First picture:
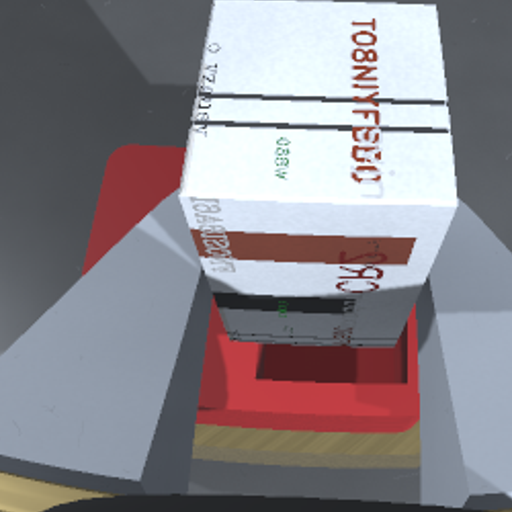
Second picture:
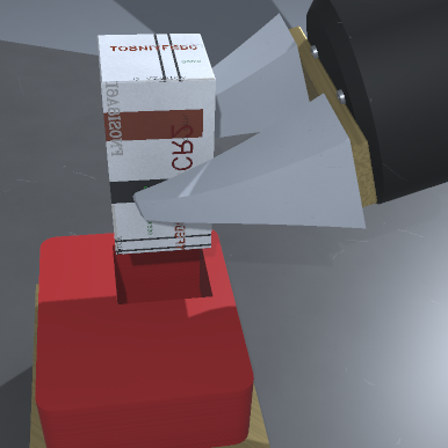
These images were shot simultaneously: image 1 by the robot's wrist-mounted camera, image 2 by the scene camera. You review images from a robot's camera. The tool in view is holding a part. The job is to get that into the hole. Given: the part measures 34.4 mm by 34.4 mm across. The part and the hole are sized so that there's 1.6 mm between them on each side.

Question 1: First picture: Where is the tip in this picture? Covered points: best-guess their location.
[315, 271]

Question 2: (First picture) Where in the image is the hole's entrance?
[334, 312]

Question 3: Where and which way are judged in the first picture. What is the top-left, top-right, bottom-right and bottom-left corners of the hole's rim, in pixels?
[266, 244], [405, 248], [408, 383], [255, 379]

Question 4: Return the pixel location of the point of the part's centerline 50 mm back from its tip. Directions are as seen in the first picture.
[320, 151]

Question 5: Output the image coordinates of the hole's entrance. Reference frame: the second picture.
[161, 269]

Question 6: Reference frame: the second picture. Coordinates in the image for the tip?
[159, 223]

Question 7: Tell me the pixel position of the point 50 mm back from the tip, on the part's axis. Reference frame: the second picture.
[155, 102]

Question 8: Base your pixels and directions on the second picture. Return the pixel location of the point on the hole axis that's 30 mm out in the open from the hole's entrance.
[159, 210]

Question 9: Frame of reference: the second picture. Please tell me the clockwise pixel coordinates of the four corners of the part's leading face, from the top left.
[112, 200], [197, 196], [209, 247], [117, 254]

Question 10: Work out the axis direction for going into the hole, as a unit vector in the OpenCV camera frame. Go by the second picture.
[-0.06, 0.73, 0.68]

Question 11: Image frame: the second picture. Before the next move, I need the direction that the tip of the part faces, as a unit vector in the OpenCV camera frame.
[-0.06, 0.73, 0.68]

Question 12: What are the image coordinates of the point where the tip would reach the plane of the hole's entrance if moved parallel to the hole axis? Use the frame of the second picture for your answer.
[161, 278]

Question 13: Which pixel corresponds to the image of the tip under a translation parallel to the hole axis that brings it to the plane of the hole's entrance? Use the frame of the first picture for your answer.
[313, 310]

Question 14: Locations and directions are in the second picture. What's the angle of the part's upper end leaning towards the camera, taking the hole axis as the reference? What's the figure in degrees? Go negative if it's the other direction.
0.0

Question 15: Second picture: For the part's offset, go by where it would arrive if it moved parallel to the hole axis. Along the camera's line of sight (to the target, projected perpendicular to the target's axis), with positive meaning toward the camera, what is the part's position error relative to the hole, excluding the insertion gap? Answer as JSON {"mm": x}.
{"mm": 5.3}
